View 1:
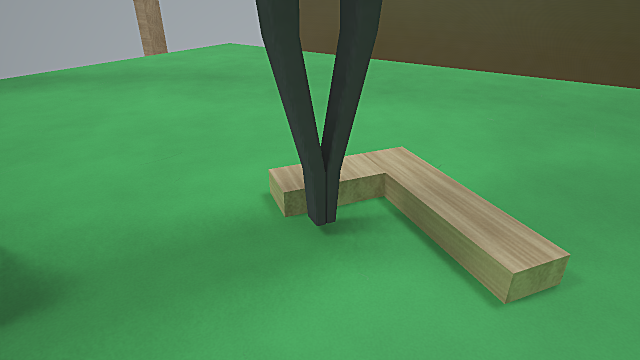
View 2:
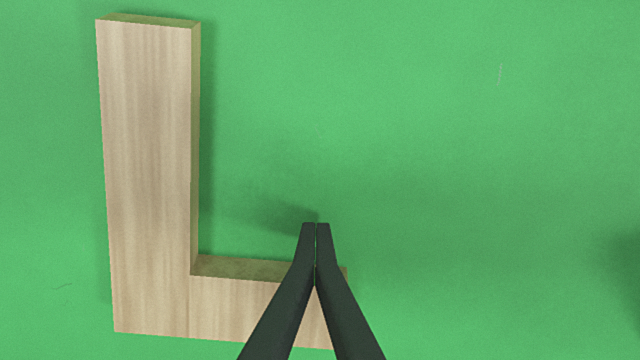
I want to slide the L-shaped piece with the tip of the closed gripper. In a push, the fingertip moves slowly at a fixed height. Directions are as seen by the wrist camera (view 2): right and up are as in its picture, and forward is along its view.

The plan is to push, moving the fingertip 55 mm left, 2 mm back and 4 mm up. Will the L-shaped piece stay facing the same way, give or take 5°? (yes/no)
yes
